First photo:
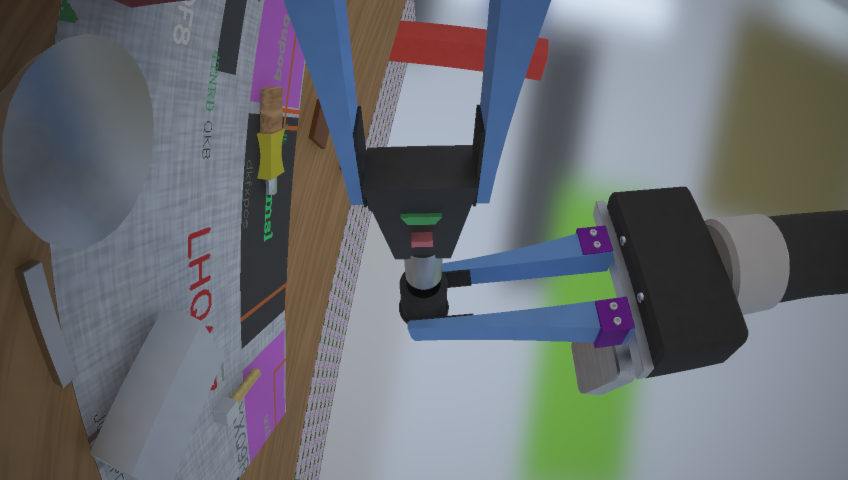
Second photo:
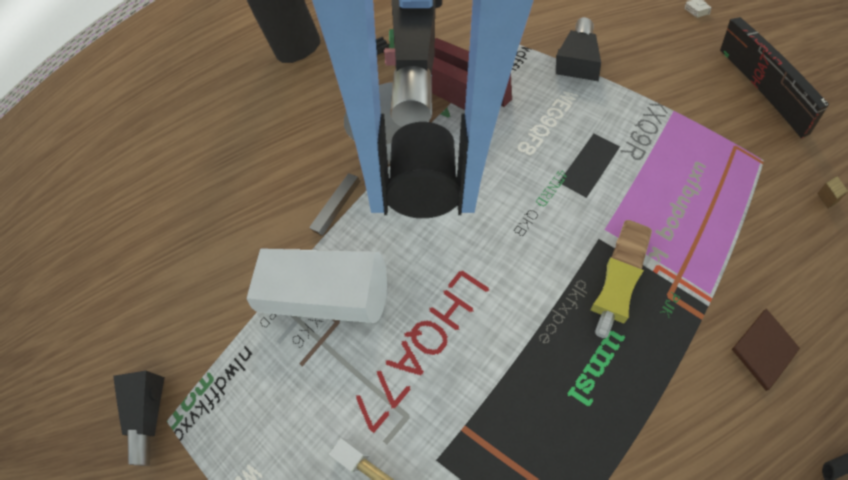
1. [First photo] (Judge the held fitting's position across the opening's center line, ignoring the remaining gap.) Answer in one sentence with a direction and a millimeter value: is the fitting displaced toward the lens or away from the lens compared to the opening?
It is displaced 4.5 mm toward the lens.

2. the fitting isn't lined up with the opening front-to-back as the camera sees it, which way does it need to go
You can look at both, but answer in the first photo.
back, away from the camera

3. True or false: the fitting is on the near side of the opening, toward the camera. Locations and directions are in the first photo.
True
